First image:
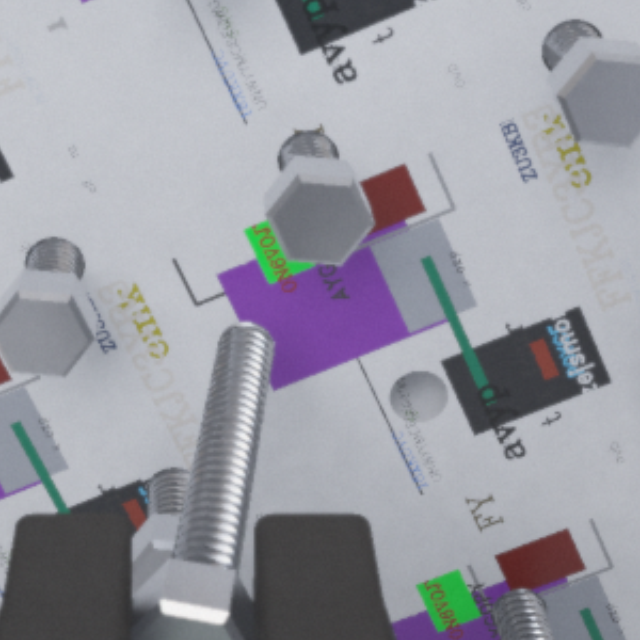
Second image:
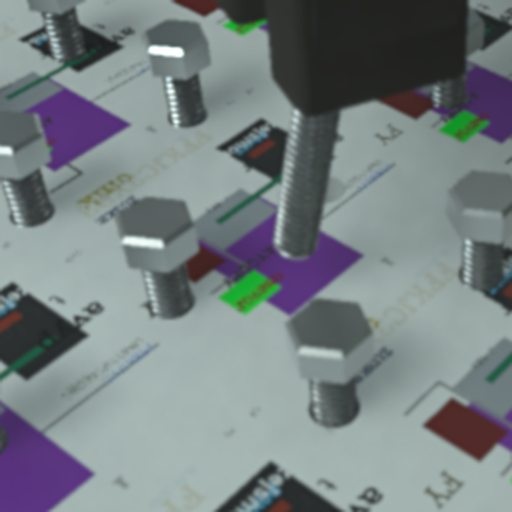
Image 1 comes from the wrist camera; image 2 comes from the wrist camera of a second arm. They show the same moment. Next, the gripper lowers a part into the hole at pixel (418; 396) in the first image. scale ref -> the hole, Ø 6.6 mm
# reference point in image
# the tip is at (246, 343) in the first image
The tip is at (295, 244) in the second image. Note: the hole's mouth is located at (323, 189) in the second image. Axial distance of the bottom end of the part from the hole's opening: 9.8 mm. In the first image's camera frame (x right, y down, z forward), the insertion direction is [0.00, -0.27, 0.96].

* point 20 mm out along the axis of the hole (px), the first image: (448, 507)
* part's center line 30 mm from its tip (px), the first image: (205, 560)
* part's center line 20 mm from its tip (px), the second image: (312, 132)
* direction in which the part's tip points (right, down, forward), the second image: [-0.20, 0.63, 0.75]
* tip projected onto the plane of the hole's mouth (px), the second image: (300, 295)
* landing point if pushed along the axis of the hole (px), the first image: (243, 297)

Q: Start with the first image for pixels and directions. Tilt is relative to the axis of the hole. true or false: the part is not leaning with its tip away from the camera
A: true

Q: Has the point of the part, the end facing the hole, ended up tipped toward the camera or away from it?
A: Toward the camera

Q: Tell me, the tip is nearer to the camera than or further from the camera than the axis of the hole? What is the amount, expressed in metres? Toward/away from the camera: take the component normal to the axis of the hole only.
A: nearer, 0.0157 m

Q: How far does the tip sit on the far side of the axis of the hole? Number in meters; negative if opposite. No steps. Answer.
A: -0.0157

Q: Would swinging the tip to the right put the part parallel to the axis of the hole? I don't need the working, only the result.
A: no

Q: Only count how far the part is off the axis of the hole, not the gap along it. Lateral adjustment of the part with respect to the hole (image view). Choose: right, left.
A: Right

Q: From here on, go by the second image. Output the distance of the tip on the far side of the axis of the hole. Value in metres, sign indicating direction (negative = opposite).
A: -0.0229

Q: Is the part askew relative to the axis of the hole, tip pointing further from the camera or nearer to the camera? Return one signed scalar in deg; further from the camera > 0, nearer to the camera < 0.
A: +6
